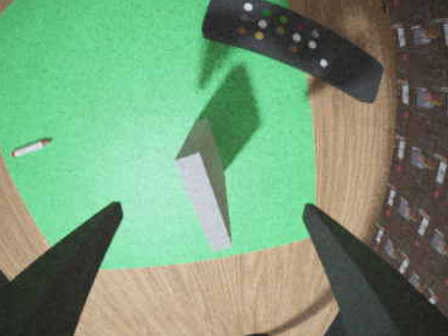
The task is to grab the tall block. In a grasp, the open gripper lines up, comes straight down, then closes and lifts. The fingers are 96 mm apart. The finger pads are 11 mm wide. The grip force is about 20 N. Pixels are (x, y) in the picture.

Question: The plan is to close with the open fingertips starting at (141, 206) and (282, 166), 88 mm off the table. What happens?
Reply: It's held firmly, and lifts cleanly.
